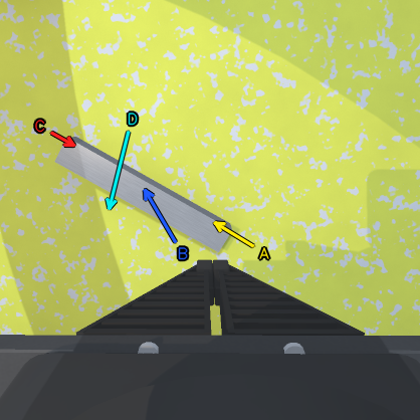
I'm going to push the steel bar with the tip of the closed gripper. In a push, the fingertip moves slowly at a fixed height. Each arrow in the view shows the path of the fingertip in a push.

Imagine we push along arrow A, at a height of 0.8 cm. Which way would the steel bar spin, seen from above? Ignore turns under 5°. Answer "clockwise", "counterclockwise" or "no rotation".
no rotation
